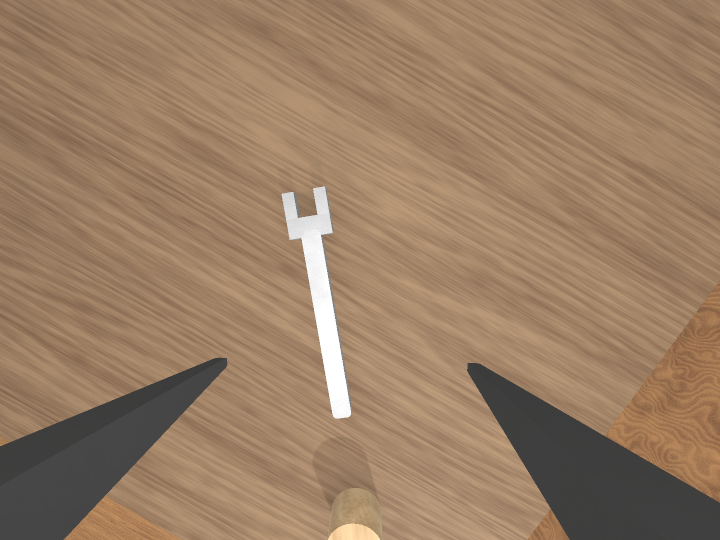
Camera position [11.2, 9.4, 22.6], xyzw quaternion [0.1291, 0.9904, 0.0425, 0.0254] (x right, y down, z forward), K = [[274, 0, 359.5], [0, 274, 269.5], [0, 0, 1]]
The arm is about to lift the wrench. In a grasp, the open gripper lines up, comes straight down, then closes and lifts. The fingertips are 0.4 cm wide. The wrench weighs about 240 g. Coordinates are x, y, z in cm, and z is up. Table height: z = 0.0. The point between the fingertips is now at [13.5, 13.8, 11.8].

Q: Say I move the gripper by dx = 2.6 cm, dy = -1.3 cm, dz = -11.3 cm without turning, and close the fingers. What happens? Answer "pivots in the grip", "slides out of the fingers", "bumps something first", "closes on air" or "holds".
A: holds
